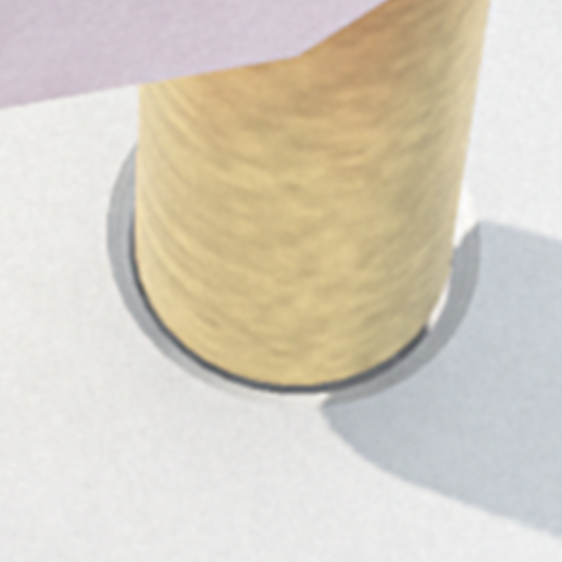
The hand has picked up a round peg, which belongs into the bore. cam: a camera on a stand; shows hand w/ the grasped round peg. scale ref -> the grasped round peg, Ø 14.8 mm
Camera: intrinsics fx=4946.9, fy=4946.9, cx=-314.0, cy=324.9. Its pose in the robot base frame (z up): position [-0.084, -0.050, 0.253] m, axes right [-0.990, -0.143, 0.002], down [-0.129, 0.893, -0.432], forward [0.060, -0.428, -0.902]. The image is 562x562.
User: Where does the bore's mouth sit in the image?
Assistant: (293,237)

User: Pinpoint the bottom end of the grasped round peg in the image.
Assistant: (292,257)

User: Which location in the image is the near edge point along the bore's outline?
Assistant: (257,379)

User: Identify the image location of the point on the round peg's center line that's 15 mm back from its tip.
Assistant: (304,115)

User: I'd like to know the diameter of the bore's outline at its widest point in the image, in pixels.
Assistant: 327

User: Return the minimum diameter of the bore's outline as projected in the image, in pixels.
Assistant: 287

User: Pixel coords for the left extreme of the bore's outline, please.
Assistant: (135,198)

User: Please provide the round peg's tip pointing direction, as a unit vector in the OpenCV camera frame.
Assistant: [0.08, 0.41, 0.91]

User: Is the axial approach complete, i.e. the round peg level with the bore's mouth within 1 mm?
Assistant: No

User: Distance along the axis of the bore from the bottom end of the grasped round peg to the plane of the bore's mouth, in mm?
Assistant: 4 mm

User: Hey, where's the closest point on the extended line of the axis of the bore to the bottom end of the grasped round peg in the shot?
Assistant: (301,203)

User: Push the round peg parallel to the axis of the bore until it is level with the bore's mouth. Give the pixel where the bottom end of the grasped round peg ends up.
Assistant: (283,291)

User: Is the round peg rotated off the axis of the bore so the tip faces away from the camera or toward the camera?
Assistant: Away

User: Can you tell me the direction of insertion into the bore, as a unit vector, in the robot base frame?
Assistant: [0.00, 0.00, -1.00]

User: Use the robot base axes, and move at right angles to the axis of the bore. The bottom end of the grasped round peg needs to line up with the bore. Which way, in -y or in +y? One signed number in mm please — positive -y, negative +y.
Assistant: 3

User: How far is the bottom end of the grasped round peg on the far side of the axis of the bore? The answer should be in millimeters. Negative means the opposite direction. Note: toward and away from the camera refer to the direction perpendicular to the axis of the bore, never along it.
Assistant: -3

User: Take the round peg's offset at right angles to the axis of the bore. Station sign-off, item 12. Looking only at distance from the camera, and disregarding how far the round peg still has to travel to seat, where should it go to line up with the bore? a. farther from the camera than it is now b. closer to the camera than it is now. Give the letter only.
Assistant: a

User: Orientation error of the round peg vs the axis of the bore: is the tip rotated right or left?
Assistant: Right

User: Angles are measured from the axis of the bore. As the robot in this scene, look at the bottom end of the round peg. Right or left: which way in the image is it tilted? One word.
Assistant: right

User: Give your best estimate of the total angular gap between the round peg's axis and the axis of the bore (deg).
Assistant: 5
